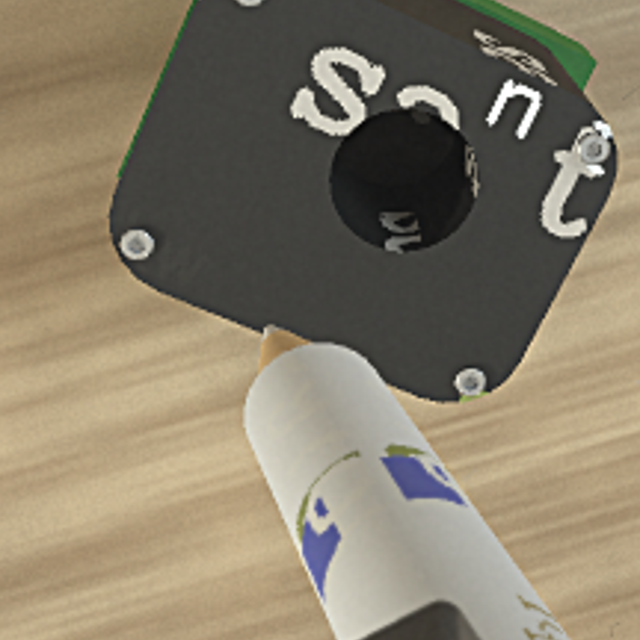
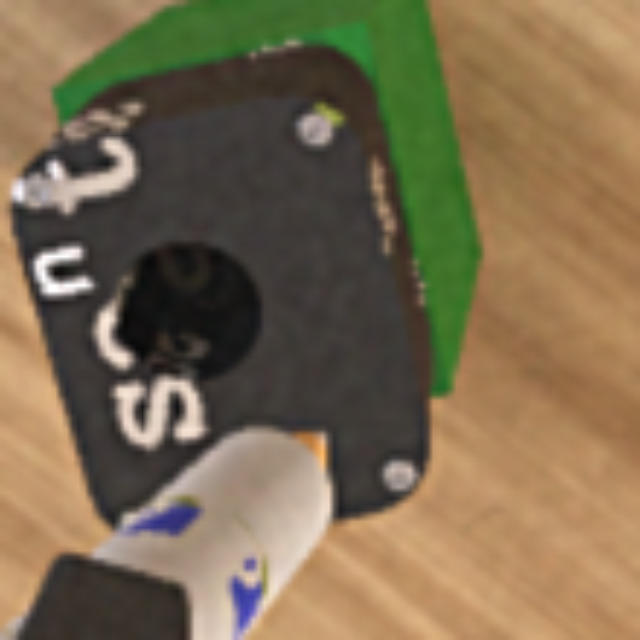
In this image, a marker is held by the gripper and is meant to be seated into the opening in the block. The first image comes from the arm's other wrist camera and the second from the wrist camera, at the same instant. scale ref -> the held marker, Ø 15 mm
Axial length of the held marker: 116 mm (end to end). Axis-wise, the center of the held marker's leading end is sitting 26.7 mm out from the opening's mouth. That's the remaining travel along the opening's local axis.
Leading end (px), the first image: [269, 330]
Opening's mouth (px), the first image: [404, 181]
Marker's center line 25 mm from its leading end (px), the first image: [313, 406]
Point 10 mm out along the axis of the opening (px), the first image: [408, 202]
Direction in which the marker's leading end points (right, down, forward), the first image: [-0.31, -0.29, 0.91]
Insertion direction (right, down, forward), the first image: [-0.10, -0.34, 0.93]
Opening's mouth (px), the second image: [188, 312]
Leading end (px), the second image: [319, 438]
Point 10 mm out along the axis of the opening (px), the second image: [177, 336]
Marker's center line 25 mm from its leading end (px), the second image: [267, 493]
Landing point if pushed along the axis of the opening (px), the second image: [331, 363]
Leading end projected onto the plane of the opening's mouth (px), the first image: [275, 258]
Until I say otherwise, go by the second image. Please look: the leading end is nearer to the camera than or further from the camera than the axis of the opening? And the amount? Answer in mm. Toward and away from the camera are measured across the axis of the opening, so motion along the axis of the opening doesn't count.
Further, 1 mm
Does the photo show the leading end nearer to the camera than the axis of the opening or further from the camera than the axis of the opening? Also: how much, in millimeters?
Further, 1 mm
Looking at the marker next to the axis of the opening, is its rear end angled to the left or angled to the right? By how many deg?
Left, 11 degrees
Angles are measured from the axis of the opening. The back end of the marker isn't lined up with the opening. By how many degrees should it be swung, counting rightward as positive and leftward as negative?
+11°
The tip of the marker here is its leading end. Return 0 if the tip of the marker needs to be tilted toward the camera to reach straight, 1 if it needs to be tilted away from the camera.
0
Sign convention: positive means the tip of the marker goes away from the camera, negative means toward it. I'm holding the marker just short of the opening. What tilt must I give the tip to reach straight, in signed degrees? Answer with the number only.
-5
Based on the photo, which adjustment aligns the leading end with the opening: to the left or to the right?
Left
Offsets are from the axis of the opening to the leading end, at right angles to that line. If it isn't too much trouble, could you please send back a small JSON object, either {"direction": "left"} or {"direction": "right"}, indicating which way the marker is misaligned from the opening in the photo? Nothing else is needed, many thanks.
{"direction": "right"}
